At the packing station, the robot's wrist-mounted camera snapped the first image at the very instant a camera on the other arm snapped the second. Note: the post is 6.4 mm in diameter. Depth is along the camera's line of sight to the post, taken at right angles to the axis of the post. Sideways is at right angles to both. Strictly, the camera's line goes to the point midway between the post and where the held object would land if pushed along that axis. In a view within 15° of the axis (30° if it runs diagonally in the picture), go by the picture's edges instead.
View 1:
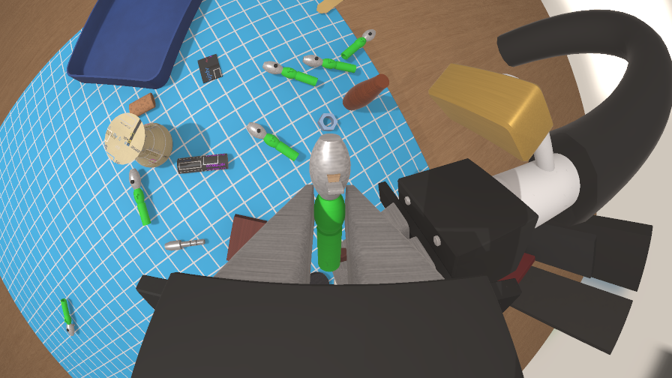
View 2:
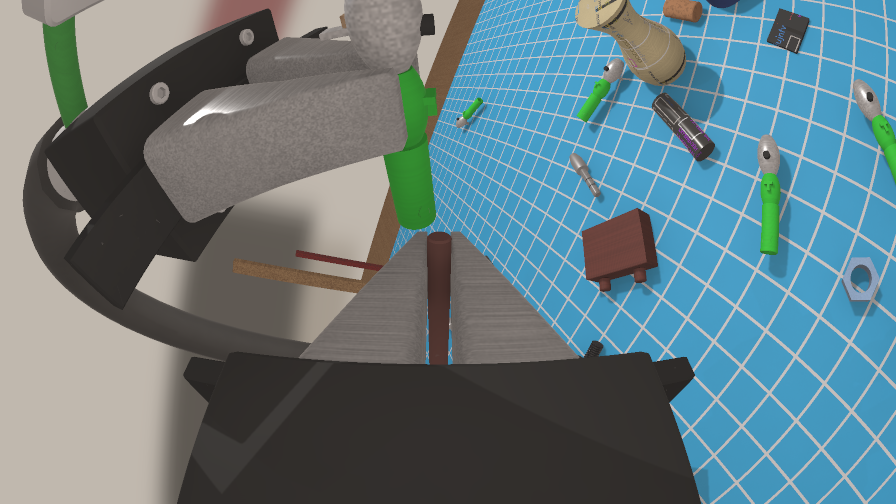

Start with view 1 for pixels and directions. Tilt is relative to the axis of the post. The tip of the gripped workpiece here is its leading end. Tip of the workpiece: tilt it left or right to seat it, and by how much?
Right by 18.6°
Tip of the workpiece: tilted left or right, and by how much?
Left by 18.6°
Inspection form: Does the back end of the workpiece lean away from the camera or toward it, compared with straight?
The back end leans 8.3° toward the camera.
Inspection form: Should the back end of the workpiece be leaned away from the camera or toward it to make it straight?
The back end should be leaned 8.3° away from the camera.
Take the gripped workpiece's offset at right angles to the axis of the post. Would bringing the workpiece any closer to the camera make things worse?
Yes
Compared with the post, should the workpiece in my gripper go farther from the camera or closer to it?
It should go farther from the camera.
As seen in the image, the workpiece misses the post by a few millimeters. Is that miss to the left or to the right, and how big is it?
To the left, 8 mm
